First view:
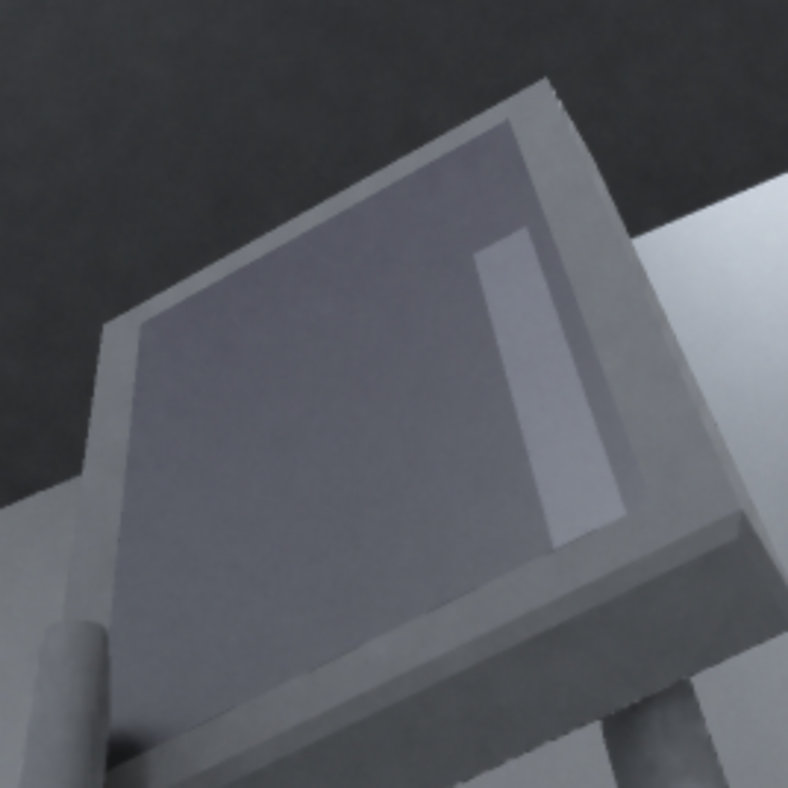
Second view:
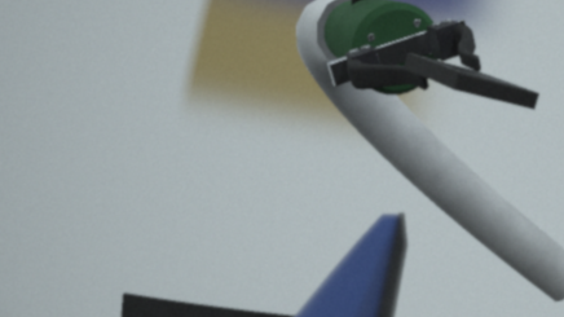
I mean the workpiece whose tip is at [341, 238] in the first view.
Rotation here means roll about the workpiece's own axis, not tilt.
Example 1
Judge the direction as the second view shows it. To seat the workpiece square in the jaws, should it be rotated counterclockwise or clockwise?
counterclockwise

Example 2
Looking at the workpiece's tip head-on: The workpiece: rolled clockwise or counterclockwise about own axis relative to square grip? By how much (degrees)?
clockwise, 32 deg

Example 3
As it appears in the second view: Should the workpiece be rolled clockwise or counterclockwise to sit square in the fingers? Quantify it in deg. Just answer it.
counterclockwise, 32 deg

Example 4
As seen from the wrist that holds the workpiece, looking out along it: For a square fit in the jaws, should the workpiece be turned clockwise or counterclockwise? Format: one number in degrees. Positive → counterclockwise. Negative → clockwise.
-32
